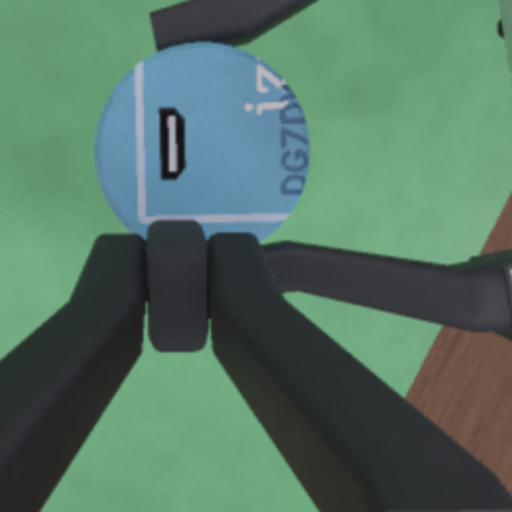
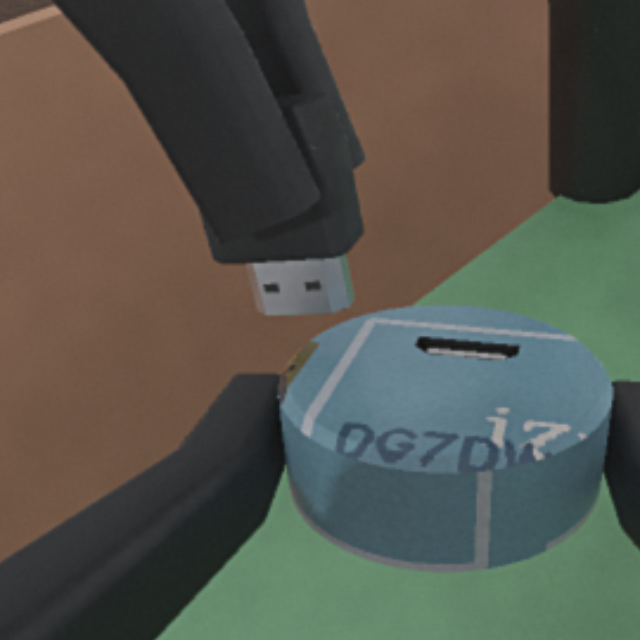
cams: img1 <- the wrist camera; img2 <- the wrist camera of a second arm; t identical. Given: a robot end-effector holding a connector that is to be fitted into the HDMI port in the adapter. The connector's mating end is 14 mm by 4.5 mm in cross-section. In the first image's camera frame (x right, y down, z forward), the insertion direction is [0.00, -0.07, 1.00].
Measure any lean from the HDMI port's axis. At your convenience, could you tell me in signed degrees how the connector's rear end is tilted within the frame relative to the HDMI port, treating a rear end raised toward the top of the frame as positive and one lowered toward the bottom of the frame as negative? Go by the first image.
-8°

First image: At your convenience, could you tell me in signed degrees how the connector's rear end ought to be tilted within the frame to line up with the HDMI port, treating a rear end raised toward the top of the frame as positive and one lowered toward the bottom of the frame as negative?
+8°

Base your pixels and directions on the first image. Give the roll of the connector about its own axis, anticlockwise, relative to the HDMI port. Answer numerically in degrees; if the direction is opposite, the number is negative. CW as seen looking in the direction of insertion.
0

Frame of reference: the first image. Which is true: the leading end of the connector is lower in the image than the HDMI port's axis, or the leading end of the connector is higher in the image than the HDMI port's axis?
Lower
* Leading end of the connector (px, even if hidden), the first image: (174, 260)
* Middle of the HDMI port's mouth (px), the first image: (172, 143)
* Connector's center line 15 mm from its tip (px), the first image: (176, 279)
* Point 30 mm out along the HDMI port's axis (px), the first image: (171, 128)
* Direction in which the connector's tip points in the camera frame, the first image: [-0.02, -0.20, 0.98]
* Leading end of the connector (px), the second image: (304, 308)
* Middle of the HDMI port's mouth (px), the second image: (466, 348)
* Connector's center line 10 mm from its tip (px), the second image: (288, 242)
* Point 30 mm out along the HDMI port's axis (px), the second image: (471, 130)
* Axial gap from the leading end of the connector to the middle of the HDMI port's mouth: 4.0 mm
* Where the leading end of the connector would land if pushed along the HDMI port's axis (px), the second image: (306, 333)
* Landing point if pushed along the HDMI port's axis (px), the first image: (174, 258)
